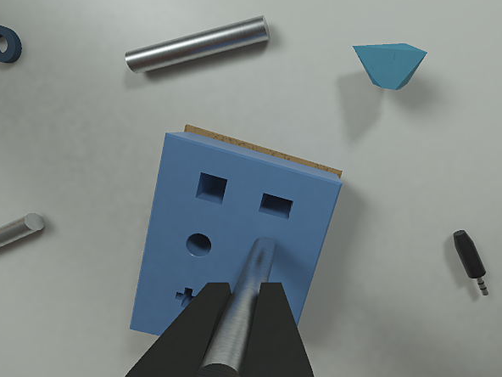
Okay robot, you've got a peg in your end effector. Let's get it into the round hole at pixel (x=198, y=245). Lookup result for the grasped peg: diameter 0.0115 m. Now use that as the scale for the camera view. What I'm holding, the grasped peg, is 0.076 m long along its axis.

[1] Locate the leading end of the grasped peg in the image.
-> (264, 247)
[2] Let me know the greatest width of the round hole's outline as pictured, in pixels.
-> 25
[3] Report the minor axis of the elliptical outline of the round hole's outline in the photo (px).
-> 22
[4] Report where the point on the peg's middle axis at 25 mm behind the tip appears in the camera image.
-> (255, 274)
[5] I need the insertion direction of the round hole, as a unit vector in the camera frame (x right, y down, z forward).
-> [-0.02, -0.22, 0.98]
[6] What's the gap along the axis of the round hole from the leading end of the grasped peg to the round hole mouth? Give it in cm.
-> 0.24 cm
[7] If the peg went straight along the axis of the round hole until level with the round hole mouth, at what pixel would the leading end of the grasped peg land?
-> (265, 245)
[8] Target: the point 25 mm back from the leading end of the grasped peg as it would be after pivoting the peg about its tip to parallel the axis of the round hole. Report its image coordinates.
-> (256, 270)
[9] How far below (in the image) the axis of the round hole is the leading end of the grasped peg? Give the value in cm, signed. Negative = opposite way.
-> 0.03
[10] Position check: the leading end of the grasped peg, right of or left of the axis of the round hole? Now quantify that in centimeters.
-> 3.25 cm right
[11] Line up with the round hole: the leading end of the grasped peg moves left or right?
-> Left
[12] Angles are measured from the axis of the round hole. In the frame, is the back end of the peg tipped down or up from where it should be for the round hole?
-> down
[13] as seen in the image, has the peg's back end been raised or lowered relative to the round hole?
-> it's been lowered.
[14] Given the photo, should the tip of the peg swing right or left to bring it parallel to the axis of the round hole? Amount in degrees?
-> 1° left
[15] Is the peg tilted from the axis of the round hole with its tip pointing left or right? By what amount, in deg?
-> 1° right
